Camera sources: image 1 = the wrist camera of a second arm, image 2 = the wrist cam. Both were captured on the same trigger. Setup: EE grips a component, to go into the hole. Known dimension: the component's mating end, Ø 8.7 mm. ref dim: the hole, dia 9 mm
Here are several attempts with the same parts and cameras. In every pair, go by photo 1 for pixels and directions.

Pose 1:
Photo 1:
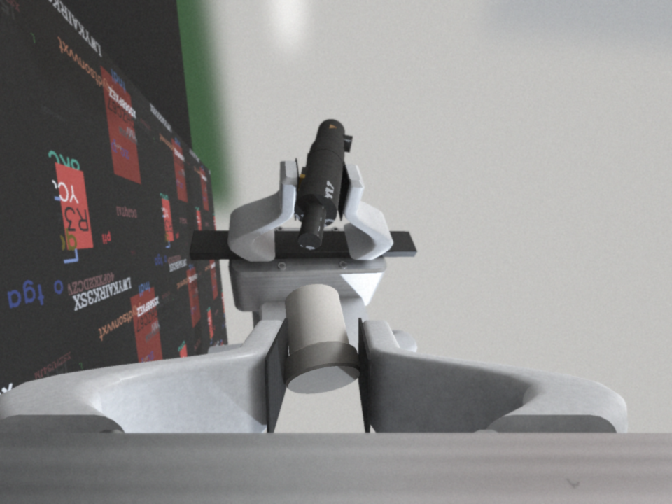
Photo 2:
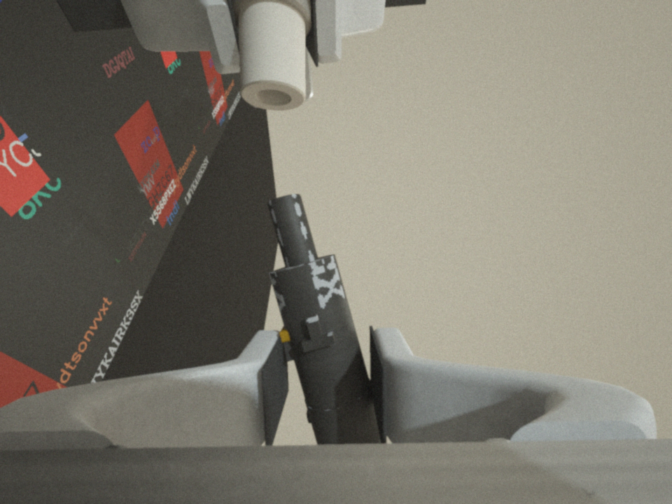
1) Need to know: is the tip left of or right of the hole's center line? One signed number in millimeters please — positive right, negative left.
2.3
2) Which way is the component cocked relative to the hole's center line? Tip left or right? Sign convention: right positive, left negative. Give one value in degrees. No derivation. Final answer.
-15
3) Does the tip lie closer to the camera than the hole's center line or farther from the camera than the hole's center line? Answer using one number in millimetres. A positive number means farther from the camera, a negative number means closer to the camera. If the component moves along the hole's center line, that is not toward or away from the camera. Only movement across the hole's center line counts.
2.0
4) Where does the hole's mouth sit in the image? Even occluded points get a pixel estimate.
(311, 299)
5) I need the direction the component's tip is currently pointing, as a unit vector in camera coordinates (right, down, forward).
[-0.08, 0.72, -0.69]

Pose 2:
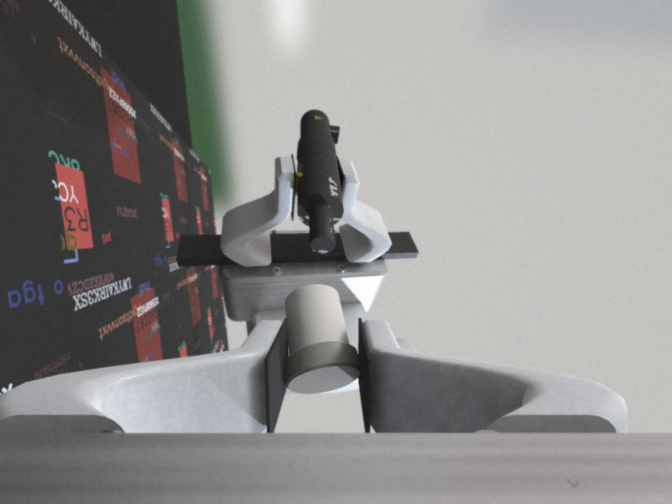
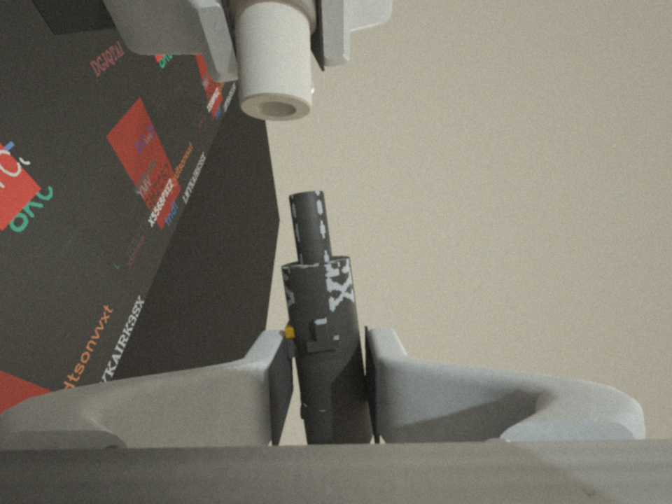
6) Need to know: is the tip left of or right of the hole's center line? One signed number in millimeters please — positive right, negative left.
6.4
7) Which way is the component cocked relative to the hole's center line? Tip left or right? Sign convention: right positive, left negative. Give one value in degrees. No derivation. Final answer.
-6
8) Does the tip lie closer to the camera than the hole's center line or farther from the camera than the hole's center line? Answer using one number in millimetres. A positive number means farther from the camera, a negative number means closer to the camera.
-2.3
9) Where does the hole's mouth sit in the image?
(311, 299)
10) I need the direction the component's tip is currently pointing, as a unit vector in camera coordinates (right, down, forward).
[0.08, 0.75, -0.66]
